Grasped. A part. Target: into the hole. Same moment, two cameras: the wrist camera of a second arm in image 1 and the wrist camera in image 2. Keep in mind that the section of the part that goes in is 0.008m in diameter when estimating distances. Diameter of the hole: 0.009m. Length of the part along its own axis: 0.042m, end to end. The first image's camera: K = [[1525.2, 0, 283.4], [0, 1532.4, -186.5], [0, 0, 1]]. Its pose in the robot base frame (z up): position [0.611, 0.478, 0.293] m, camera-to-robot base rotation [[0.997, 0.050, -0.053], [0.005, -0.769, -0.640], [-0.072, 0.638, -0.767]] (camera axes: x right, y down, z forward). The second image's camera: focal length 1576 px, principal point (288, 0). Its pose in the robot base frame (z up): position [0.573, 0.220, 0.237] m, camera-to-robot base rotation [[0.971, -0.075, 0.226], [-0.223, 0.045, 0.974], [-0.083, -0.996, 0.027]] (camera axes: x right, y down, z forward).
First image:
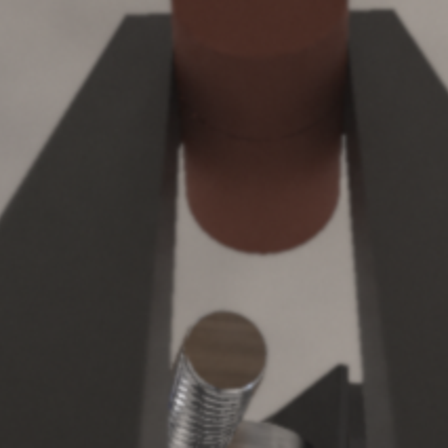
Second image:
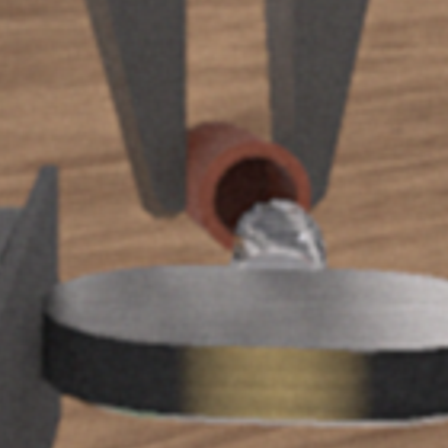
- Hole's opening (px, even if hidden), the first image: (263, 188)
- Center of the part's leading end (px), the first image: (226, 349)
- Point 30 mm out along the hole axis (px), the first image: (266, 374)
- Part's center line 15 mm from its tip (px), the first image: (195, 419)
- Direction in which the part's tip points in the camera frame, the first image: [0.23, -0.69, -0.69]
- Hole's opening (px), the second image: (255, 199)
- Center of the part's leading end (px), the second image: (279, 245)
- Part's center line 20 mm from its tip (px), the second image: (277, 301)
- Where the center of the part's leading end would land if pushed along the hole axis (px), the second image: (223, 203)
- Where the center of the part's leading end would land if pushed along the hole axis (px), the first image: (218, 184)

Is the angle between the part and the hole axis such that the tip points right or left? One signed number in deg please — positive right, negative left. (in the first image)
13

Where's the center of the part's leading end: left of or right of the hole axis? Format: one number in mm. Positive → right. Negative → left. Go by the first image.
-3.4

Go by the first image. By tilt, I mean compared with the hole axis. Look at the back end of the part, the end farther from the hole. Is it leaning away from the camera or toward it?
Away

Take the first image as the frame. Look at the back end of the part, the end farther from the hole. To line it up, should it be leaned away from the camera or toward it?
Toward it

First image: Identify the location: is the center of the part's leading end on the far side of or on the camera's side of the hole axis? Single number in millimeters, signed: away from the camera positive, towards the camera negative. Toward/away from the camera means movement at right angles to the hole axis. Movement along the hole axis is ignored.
0.5

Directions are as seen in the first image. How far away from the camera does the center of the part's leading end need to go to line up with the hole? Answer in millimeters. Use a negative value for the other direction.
-0.5
